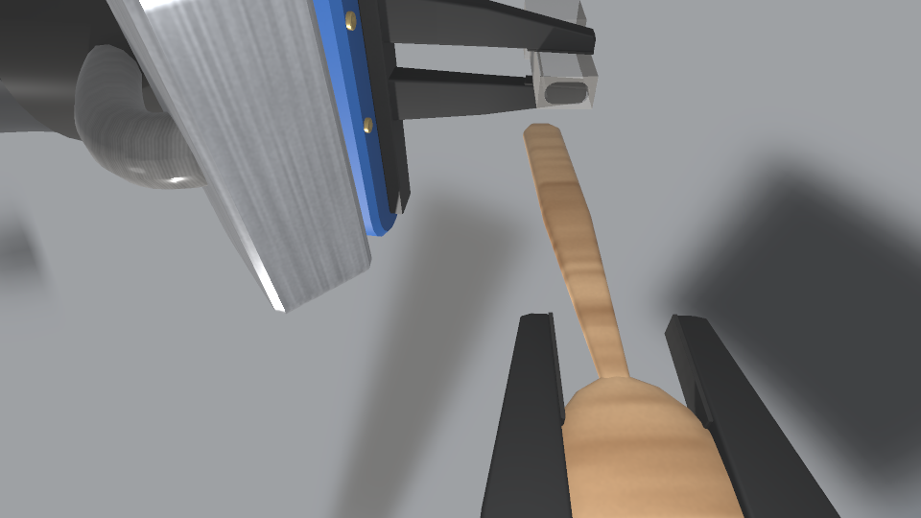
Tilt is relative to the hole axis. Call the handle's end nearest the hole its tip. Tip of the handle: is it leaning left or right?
Left.
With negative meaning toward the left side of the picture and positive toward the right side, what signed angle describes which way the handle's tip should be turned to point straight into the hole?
+4°
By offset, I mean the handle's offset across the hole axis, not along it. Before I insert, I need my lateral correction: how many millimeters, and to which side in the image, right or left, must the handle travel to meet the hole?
9.3 mm, right
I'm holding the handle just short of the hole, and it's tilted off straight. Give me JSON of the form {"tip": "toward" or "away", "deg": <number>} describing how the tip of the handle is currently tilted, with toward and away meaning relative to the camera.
{"tip": "away", "deg": 4}
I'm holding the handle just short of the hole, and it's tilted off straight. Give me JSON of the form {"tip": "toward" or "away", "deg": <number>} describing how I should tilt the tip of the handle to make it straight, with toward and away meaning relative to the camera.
{"tip": "toward", "deg": 4}
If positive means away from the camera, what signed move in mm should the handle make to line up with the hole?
-3.7 mm
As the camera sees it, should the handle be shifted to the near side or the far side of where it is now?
the near side
